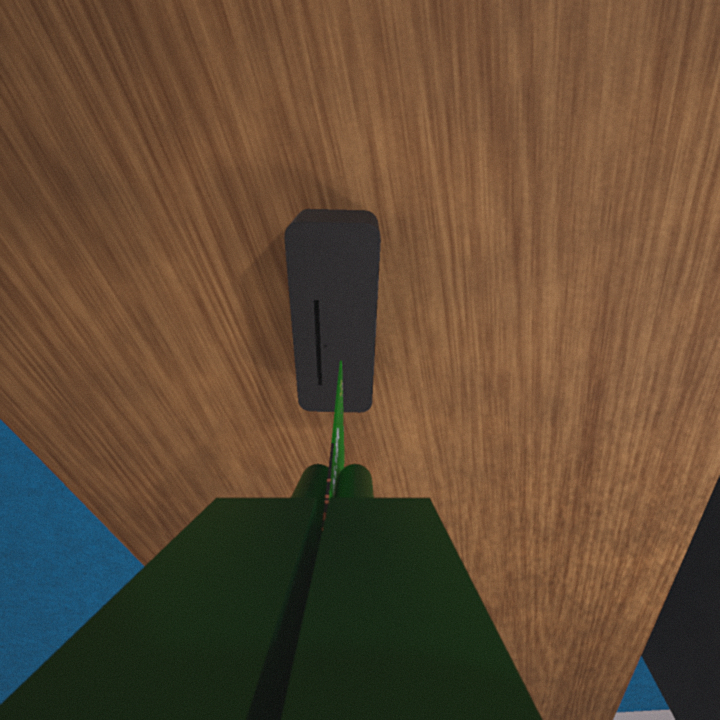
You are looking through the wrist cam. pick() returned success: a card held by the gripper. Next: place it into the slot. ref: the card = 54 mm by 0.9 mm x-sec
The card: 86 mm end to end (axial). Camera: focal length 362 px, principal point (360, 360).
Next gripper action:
Swing the card's back end 4 degrees away from the viewer, pivoting on its tip. Move the card 17.0 mm to the left and 2.0 mm toward the viewer. Then push it straight in.
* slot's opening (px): (318, 345)
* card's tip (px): (342, 412)
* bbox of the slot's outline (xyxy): [313, 299, 322, 385]
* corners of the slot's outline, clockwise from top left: (313, 299), (318, 300), (322, 385), (317, 385)
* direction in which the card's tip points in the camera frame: [0.00, -0.47, 0.88]
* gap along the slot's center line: 53.1 mm
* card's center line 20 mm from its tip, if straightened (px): (339, 444)
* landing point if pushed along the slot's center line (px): (347, 352)
